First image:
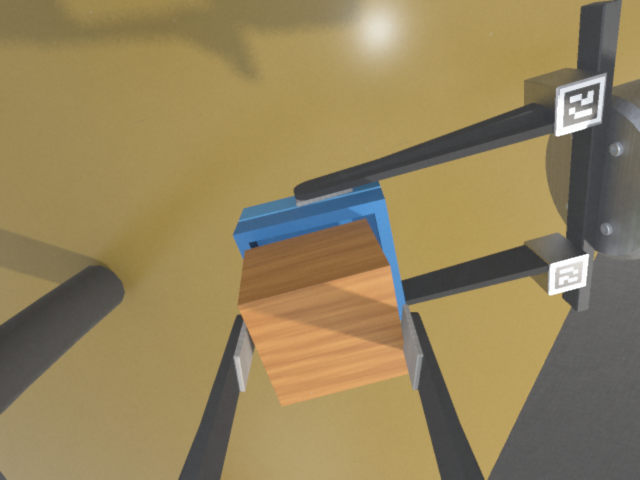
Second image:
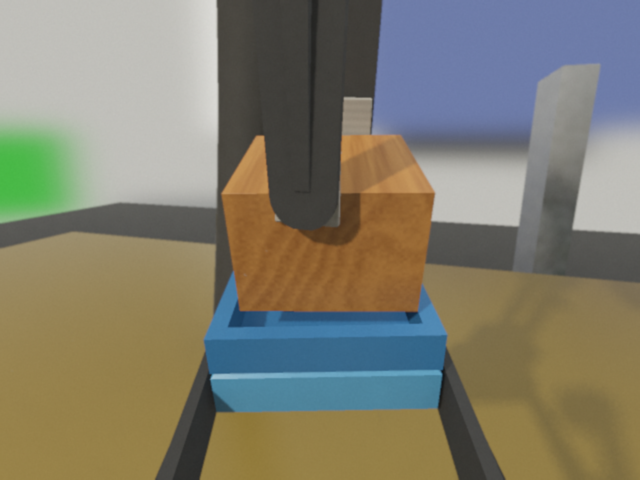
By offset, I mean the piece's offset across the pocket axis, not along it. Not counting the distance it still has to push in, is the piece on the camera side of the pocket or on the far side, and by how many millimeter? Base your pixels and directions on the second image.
On the far side, 2 mm.
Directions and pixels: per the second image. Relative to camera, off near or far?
Far
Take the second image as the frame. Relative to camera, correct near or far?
Near
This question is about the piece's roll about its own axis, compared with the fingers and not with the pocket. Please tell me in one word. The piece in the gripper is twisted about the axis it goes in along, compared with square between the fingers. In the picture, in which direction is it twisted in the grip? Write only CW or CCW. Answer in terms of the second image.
CCW
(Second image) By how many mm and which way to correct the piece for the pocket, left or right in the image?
1 mm left
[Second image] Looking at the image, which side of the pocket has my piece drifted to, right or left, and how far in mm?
Right, 1 mm
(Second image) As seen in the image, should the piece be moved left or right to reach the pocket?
Left
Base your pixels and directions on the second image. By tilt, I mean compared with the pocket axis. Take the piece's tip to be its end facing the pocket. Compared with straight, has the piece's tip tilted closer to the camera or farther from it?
Farther from the camera.
